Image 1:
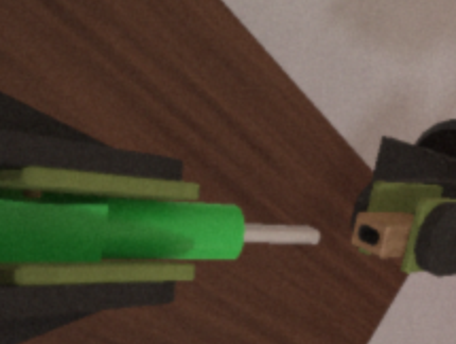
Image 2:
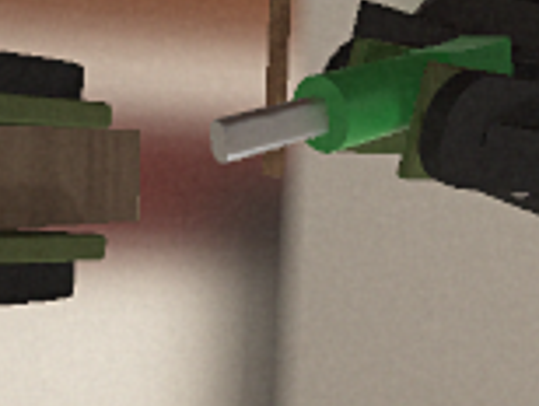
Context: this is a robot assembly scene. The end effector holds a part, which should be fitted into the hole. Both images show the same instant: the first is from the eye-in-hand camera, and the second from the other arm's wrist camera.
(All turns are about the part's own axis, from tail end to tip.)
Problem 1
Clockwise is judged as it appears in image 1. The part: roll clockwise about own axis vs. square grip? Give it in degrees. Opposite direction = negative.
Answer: +14
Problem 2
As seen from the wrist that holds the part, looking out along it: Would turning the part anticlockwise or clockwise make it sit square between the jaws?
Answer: anticlockwise
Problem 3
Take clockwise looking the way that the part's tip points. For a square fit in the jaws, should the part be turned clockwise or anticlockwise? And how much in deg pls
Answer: 14° anticlockwise
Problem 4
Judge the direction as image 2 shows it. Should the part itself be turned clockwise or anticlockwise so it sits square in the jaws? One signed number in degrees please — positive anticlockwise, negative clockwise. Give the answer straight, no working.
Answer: -14
